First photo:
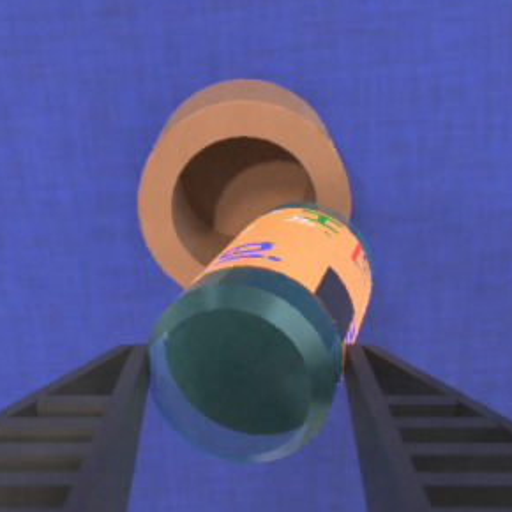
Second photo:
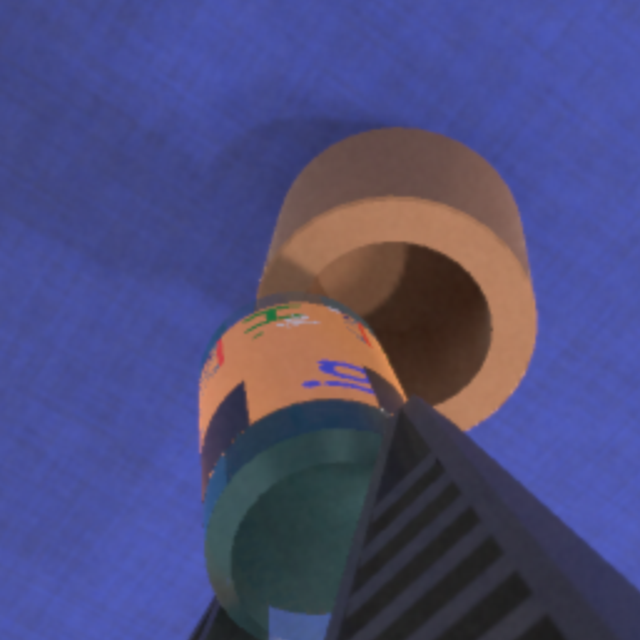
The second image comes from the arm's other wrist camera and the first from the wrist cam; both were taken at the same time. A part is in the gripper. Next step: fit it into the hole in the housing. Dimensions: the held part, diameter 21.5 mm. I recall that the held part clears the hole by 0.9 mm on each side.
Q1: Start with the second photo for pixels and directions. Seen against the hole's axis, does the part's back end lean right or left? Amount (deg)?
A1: Right, 10 degrees

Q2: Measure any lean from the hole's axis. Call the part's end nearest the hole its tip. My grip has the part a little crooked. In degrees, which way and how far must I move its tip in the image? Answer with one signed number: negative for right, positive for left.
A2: -10°

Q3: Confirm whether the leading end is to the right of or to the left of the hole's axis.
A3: Left

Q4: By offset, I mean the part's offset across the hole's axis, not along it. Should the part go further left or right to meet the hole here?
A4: right

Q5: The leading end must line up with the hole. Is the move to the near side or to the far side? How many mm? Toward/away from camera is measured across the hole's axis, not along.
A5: Near side, 4.3 mm

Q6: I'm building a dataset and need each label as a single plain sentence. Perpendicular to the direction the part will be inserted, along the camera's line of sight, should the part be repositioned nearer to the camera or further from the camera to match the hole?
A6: It should be repositioned nearer to the camera.

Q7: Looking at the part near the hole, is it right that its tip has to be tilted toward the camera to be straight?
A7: Yes
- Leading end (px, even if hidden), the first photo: (306, 267)
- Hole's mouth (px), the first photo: (244, 209)
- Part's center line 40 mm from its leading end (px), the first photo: (238, 374)
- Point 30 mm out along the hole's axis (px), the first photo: (243, 278)
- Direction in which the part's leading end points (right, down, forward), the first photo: [0.25, -0.35, 0.90]
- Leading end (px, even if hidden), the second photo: (292, 375)
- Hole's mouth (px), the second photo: (394, 331)
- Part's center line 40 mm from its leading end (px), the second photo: (333, 542)
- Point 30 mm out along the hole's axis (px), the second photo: (386, 478)
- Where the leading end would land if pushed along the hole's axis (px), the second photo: (297, 349)
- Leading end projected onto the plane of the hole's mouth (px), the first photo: (303, 253)

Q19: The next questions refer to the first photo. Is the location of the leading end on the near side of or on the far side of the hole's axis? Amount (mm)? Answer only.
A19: Far side, 8.4 mm

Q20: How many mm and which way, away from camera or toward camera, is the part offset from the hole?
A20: 8.4 mm away from the camera.
